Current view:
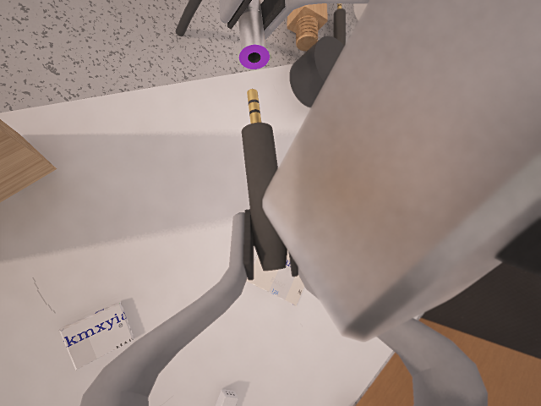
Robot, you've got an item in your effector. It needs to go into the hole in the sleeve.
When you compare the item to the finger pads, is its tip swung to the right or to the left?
Left
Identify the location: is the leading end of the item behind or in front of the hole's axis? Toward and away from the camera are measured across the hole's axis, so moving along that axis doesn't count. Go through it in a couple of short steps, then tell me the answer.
Tip at [252, 91], hole at [254, 57]
Gap along the axis ≈ 10.6 mm
Pushed straight in, it lands at [249, 62]
Its miss has a component of 4.7 px away from the viewer
Scale that way ≈ 2.43 px/mm
Offset = 4.7 / 2.43 = 1.9 mm
So: Behind
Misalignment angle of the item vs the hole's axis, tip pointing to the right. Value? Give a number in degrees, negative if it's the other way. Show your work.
Tip at [252, 91]
50 mm back along its center line: [271, 248]
If it were straight, that would be at [267, 248]
The difference has a component of 4.4 px to the right
At about 3.58 px/mm, that's 4.4 / 3.58 = 1.2 mm
Its back end leans asin(1.2 / 50) = 1° that way, so its tip points to the left
So: -1
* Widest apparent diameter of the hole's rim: 13 px
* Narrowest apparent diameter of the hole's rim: 11 px
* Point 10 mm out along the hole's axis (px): [257, 84]
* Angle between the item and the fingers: 34°
